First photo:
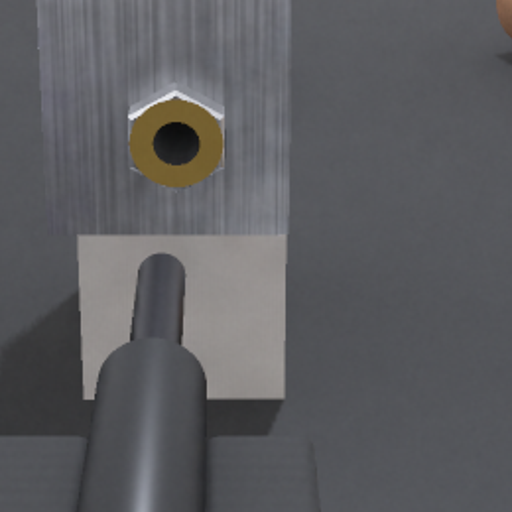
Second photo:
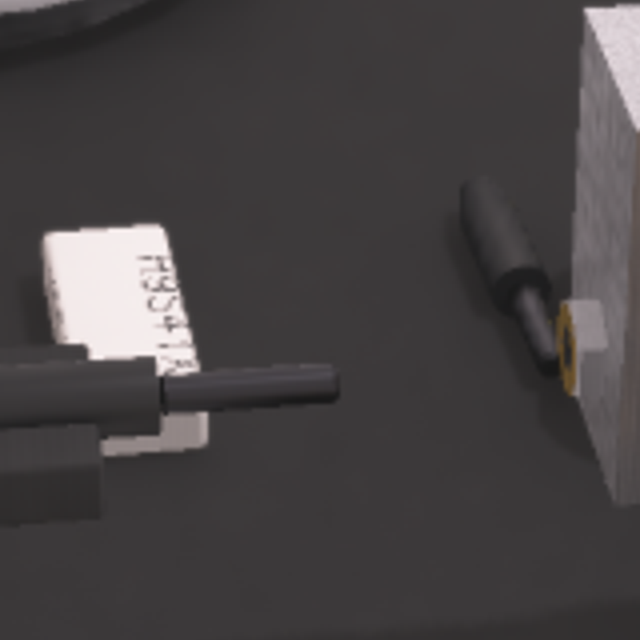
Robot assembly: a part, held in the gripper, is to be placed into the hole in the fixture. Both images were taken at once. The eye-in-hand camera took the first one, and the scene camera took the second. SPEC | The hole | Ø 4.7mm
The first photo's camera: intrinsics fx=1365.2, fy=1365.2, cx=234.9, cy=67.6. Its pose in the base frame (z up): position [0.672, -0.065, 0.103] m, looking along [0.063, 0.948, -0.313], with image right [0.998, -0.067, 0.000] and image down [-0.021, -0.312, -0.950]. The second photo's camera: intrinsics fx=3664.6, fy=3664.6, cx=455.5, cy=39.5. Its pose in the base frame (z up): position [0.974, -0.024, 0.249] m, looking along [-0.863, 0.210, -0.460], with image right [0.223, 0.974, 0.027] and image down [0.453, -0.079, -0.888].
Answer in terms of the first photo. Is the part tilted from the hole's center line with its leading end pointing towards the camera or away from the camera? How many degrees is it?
0°
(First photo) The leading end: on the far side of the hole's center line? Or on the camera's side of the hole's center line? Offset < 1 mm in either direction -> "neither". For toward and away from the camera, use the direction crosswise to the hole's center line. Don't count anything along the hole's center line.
far side
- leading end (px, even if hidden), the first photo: (162, 271)
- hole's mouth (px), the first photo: (176, 143)
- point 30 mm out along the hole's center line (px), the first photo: (162, 283)
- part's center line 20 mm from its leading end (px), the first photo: (150, 401)
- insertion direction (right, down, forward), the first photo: [0.00, -0.31, 0.95]
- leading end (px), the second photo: (338, 382)
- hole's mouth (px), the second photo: (567, 348)
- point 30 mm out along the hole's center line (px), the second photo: (269, 368)
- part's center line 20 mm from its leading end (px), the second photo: (137, 396)
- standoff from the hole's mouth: 23 mm
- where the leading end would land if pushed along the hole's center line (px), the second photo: (565, 367)
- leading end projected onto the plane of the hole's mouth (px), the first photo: (172, 166)
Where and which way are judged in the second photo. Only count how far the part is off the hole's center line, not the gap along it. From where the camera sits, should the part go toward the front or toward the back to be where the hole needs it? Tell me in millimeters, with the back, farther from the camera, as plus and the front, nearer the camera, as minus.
-2 mm
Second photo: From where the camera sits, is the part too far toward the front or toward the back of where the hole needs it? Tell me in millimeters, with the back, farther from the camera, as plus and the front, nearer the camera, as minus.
+2 mm
